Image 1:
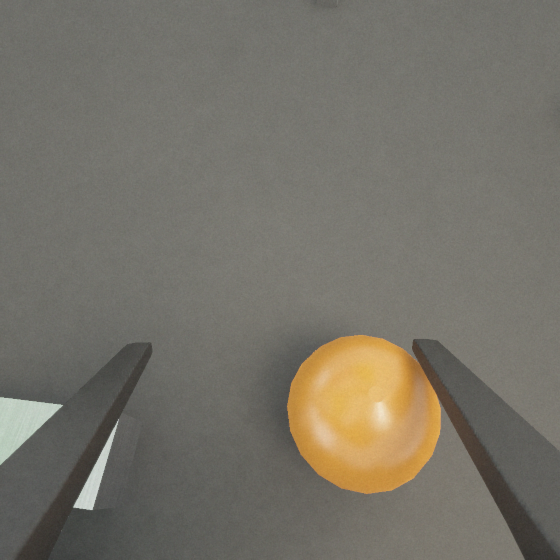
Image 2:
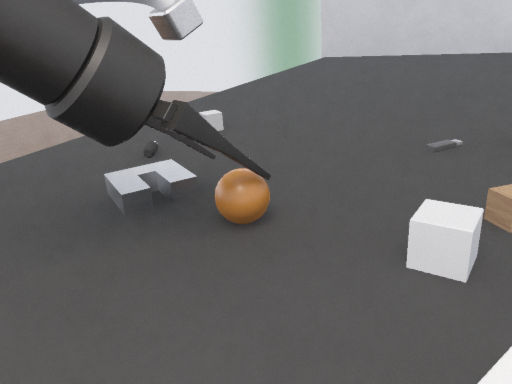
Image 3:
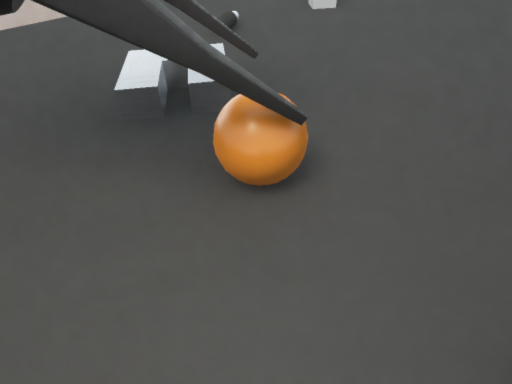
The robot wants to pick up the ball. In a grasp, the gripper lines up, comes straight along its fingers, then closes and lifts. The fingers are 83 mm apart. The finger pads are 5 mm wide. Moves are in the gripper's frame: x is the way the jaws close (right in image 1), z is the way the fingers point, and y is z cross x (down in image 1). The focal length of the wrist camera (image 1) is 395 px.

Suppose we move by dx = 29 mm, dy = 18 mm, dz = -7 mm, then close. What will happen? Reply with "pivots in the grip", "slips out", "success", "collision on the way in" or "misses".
success

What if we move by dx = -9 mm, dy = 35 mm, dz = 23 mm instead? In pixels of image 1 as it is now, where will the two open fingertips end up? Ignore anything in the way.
[158, 391] and [362, 389]

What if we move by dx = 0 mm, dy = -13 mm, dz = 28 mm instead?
[169, 277] and [393, 275]
